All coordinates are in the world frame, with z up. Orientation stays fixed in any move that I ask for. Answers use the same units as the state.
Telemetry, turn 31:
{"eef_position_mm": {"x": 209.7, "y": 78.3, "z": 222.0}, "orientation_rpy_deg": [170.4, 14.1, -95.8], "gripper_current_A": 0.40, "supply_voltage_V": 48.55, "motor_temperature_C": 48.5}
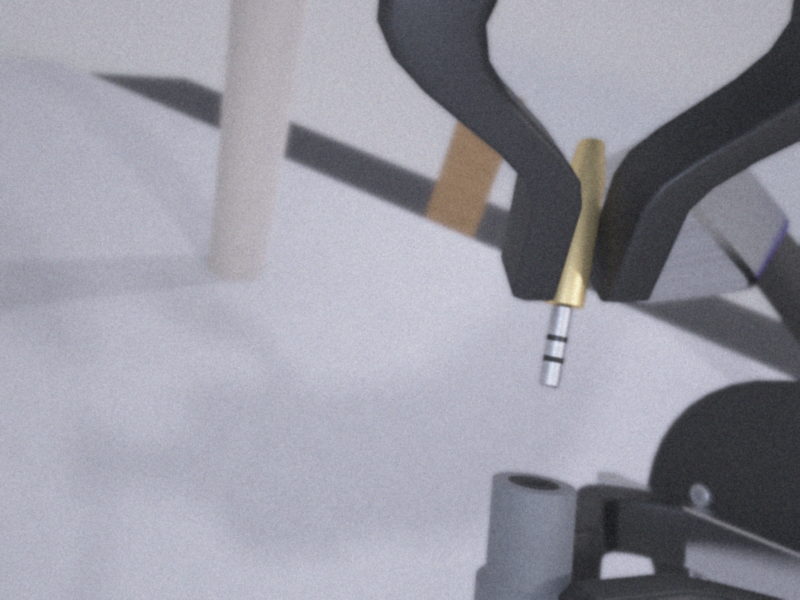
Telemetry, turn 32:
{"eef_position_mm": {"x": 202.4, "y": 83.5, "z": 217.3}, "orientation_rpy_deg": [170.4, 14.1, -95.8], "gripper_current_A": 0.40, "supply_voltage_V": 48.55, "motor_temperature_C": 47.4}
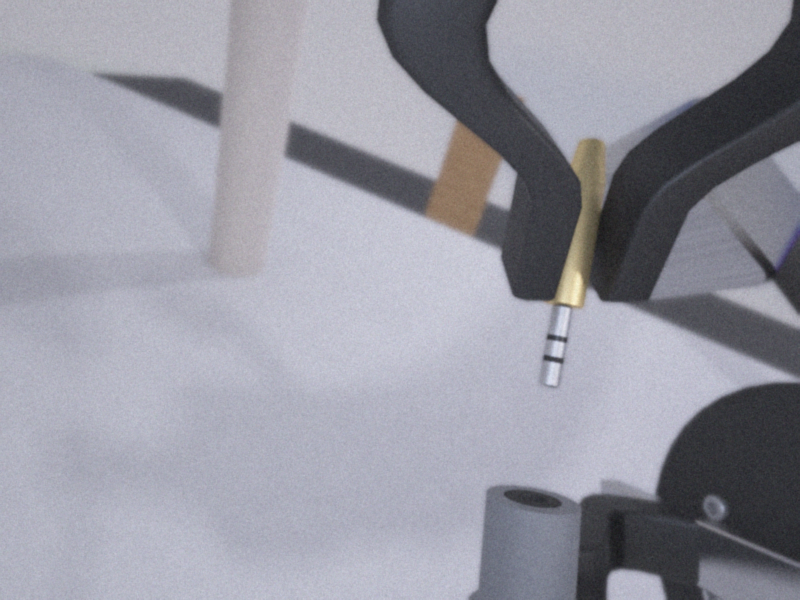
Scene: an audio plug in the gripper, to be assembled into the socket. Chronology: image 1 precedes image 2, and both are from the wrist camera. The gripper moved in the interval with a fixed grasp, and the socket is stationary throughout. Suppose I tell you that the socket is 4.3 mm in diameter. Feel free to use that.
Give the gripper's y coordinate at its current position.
83.5

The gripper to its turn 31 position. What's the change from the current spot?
{"x": 7.3, "y": -5.2, "z": 4.7}

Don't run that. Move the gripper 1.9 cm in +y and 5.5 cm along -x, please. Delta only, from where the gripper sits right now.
{"x": -55.0, "y": 19.0, "z": 0.0}
